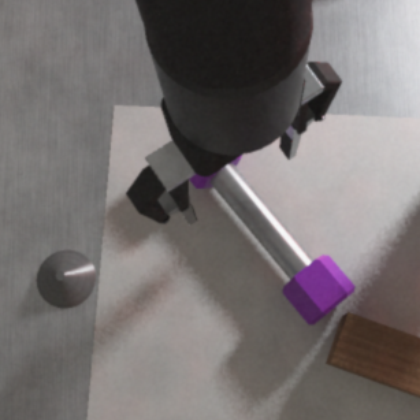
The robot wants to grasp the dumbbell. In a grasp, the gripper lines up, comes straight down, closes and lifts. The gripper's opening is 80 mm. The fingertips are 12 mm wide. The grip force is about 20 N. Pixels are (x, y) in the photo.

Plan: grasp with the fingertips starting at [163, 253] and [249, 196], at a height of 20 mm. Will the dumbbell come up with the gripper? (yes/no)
no
